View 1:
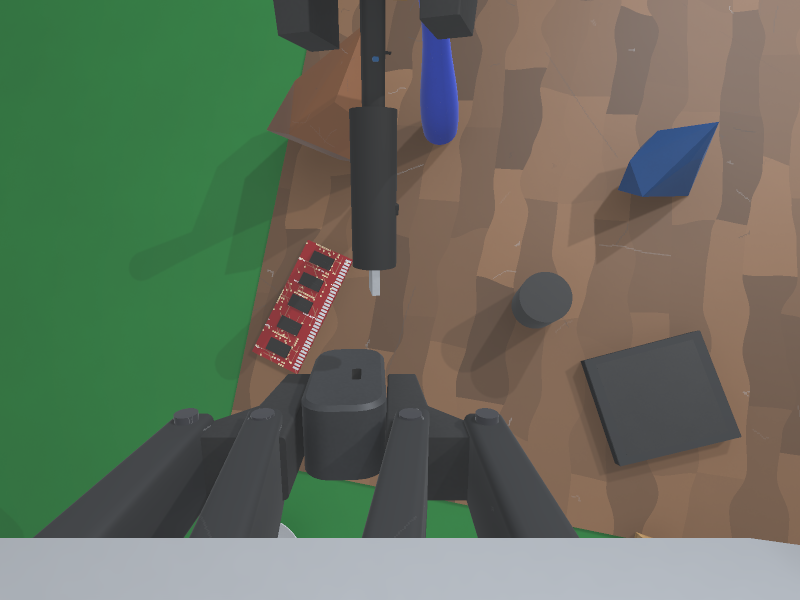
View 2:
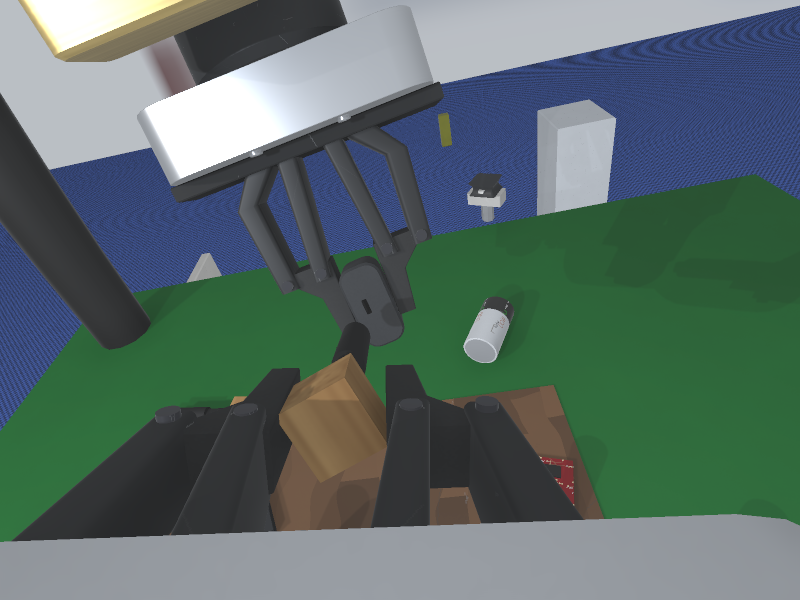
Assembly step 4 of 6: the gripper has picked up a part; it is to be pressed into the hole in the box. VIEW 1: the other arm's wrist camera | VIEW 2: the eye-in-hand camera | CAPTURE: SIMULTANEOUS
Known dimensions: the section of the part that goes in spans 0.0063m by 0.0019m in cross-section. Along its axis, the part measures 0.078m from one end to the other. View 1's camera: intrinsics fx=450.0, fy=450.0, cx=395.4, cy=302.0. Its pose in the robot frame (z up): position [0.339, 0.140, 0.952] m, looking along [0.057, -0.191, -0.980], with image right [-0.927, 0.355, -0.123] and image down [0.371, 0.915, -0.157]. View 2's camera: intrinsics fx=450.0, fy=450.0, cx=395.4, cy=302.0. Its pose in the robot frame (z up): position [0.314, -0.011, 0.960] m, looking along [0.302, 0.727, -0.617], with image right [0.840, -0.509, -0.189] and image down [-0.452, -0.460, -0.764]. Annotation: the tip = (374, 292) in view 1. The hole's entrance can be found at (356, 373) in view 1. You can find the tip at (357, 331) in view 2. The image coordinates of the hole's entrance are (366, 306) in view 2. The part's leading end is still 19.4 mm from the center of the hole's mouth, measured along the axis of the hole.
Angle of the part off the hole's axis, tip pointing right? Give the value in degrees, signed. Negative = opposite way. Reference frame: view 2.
+2.2
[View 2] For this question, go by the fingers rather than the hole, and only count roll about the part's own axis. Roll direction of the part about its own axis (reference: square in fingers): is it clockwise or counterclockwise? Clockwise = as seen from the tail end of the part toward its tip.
counterclockwise
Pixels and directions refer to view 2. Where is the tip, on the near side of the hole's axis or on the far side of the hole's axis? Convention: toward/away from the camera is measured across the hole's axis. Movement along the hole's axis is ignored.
far side
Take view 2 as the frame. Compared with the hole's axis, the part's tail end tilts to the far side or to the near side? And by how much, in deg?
near side, 3.8°
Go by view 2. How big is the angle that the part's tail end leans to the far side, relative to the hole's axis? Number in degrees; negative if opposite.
-3.8
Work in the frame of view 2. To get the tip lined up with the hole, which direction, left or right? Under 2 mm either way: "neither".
right
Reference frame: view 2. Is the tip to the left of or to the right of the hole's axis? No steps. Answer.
left
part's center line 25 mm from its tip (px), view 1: (373, 181)
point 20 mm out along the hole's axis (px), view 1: (354, 291)
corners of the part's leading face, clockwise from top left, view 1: (369, 288), (376, 288), (380, 295), (372, 296)
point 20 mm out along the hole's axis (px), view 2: (365, 321)
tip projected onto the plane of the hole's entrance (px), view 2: (359, 315)
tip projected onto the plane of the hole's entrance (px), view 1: (375, 369)
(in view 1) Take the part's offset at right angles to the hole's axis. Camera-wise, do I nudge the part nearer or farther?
nearer
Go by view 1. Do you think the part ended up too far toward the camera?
No
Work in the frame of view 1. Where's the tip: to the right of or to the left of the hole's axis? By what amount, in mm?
right, 4.6 mm
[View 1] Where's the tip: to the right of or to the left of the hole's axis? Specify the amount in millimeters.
right, 4.6 mm
